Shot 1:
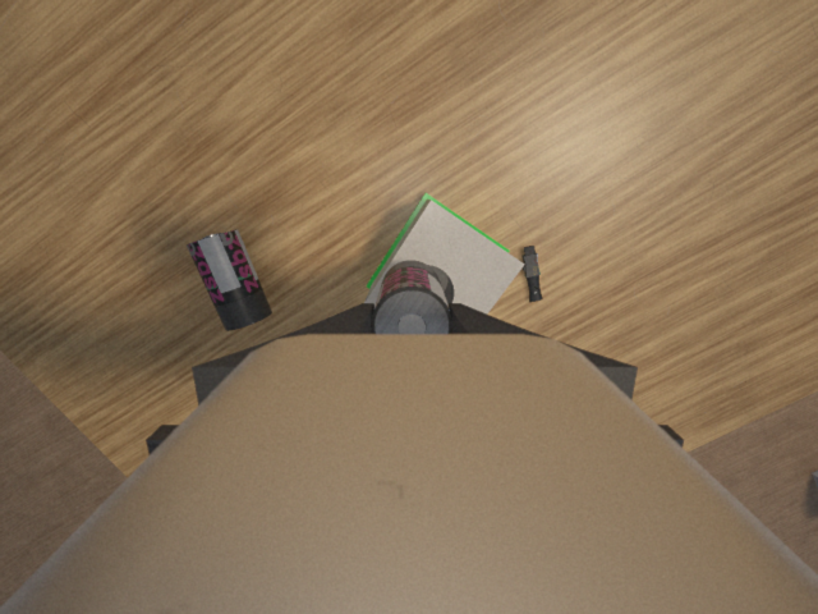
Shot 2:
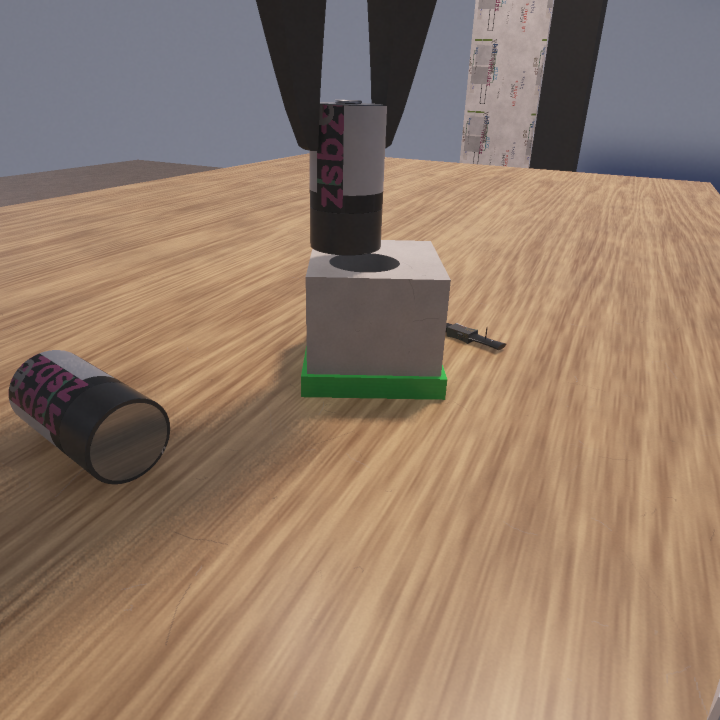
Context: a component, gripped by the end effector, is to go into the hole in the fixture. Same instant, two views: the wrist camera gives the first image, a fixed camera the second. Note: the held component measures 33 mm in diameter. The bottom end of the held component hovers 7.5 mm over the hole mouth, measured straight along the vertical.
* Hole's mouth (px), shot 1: (425, 293)
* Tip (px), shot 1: (411, 289)
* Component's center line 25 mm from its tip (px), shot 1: (411, 302)
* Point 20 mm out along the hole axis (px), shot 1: (426, 303)
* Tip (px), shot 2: (345, 246)
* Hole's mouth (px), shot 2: (364, 262)
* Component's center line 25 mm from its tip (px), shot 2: (346, 191)
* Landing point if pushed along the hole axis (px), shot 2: (345, 262)
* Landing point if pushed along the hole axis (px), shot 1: (410, 286)

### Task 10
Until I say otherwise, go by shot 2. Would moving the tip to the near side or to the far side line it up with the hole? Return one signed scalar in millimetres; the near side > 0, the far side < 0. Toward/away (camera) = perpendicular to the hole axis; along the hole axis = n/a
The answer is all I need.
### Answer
-1.0

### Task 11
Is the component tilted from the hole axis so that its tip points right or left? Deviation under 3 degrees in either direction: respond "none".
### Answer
none
